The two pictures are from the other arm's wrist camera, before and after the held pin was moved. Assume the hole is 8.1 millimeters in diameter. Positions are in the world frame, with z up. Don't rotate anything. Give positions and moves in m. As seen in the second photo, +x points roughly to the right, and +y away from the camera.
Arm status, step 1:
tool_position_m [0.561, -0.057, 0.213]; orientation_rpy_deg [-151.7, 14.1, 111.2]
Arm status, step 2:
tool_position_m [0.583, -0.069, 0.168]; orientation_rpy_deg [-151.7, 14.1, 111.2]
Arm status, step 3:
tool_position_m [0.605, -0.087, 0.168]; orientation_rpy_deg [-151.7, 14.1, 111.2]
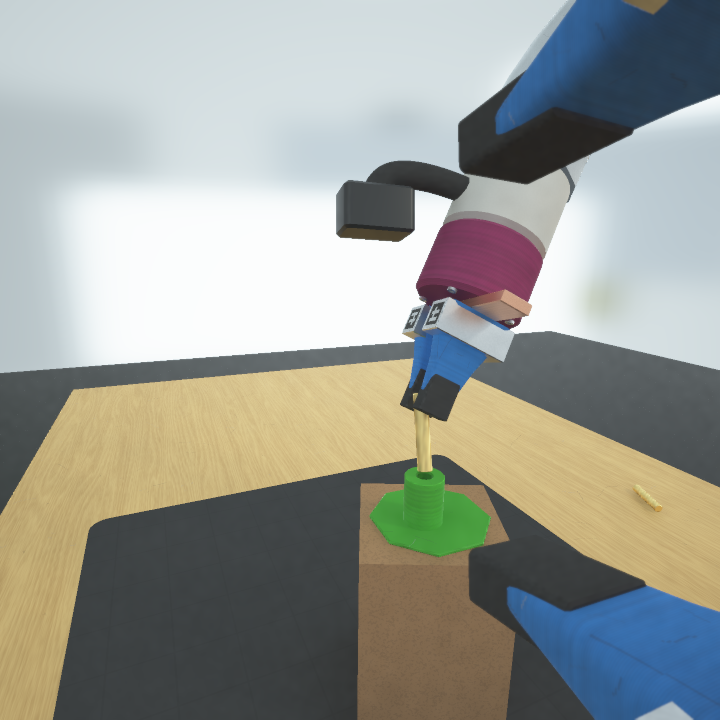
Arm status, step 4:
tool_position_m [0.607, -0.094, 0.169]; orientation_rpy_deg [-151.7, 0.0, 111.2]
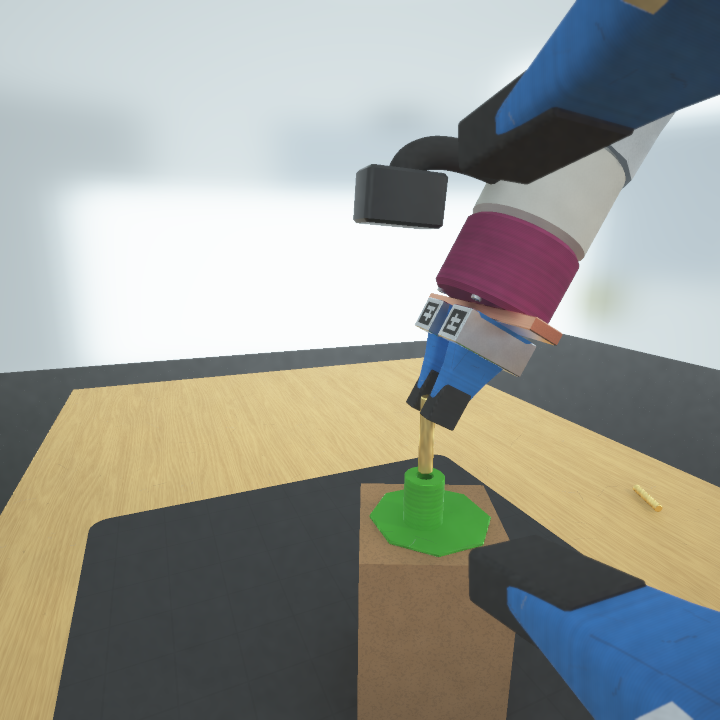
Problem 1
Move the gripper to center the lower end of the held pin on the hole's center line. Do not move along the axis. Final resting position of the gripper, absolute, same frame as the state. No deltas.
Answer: [0.607, -0.094, 0.169]
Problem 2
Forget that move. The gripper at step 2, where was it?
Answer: [0.583, -0.069, 0.168]
